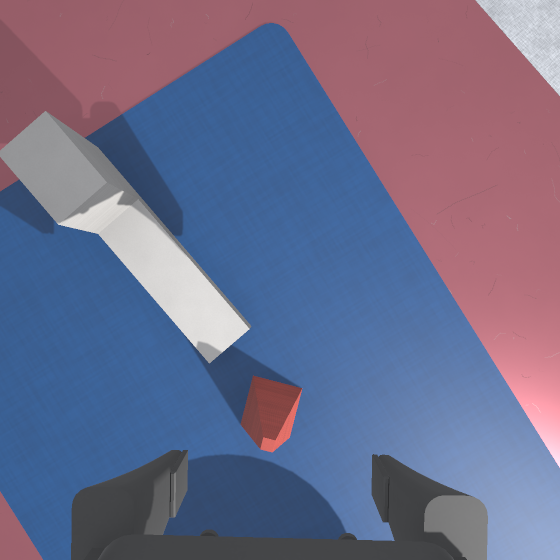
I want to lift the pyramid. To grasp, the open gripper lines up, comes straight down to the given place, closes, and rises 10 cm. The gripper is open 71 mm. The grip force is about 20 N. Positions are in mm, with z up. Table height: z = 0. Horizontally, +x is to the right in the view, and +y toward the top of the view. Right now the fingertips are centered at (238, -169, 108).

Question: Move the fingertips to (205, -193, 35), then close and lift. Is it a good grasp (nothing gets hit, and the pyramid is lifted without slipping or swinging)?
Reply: No

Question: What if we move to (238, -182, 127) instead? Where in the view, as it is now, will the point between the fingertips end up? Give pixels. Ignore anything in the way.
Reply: (278, 541)

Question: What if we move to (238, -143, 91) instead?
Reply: (279, 393)

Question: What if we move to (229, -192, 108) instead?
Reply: (258, 532)

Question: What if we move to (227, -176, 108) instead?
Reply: (252, 491)

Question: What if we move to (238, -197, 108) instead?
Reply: (279, 544)

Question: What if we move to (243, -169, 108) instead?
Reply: (292, 471)

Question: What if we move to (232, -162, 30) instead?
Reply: (271, 391)
